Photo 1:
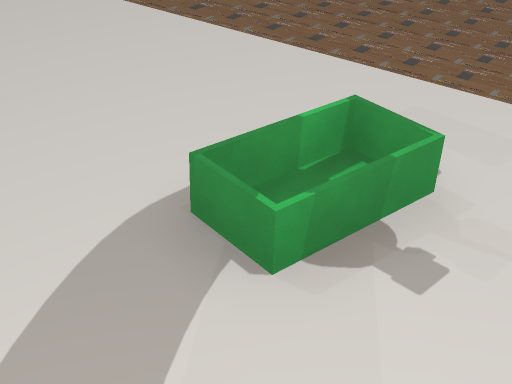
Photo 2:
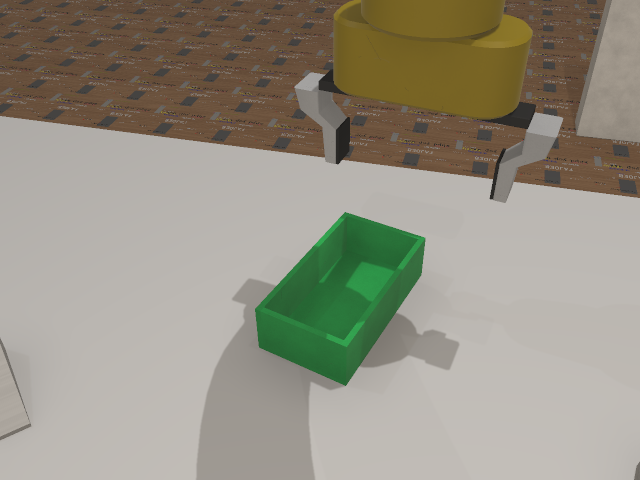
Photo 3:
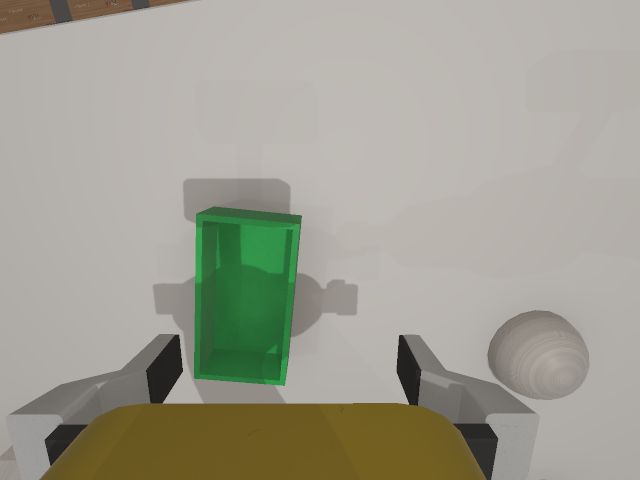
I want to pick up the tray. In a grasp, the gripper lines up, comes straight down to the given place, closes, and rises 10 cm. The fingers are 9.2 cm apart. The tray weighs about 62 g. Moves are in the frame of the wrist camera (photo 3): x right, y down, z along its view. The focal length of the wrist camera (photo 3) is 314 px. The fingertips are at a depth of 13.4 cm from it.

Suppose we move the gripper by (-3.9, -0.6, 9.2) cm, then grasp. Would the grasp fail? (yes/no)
no

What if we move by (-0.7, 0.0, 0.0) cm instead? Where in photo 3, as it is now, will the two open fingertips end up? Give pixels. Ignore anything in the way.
(164, 352) and (380, 353)

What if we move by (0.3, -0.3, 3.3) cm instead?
(215, 324) and (388, 325)

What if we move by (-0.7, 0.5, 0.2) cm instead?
(166, 364) and (379, 364)

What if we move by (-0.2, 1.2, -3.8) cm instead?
(120, 435) and (420, 434)

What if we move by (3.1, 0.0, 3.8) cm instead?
(269, 327) and (436, 328)

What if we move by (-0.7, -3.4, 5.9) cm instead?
(211, 262) and (361, 263)

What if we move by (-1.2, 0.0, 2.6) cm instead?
(180, 334) and (361, 335)
